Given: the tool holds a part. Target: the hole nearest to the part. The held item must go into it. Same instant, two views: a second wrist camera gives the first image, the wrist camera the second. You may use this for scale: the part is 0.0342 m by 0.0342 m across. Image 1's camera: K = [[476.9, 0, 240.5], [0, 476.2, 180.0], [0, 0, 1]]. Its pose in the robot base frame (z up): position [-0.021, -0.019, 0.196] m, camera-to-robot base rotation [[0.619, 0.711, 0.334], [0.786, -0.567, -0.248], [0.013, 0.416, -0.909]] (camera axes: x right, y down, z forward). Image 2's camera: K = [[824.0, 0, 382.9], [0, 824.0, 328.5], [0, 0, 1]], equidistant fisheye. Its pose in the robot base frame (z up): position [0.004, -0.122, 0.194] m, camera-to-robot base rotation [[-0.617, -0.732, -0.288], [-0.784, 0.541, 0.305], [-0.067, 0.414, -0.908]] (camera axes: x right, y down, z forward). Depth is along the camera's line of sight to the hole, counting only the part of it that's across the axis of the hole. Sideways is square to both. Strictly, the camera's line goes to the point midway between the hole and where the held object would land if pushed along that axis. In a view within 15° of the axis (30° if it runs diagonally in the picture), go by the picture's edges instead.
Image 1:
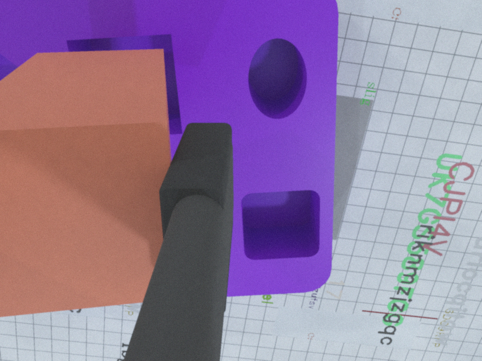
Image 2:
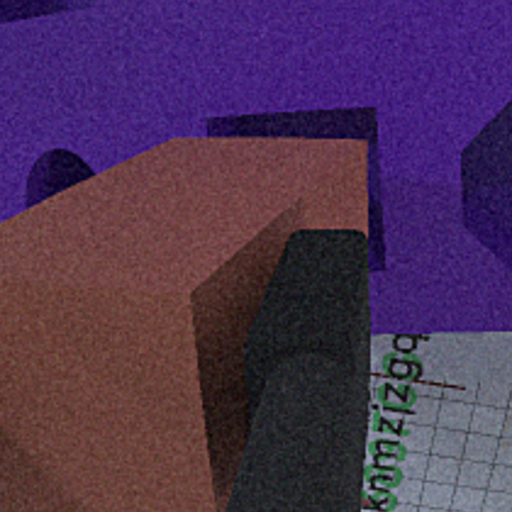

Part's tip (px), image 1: (108, 110)
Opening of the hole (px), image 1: (126, 89)
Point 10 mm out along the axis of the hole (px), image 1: (120, 96)
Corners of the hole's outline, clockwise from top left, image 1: (66, 40), (171, 34), (182, 133), (86, 139)
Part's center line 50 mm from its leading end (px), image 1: (85, 180)
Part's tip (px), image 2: (272, 234)
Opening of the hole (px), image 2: (296, 195)
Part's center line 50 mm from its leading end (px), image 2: (138, 360)
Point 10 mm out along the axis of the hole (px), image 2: (288, 209)
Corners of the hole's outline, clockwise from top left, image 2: (205, 118), (376, 106), (386, 272), (225, 277)
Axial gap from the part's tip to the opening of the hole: 25.8 mm
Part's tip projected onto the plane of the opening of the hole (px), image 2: (296, 195)
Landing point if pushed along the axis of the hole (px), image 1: (126, 89)
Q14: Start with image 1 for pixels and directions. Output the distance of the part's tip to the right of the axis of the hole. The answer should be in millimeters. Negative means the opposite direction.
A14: 0.0
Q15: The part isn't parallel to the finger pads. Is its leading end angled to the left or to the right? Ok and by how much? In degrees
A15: Left, 10.4°
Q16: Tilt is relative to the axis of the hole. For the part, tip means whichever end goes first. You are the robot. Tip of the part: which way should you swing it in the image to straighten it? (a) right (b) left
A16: a
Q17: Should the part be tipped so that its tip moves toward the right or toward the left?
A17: Its tip should move toward the right.
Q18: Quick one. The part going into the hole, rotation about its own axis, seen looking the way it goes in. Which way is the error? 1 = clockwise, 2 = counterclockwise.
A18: 1
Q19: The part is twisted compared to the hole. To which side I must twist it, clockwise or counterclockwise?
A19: Counterclockwise
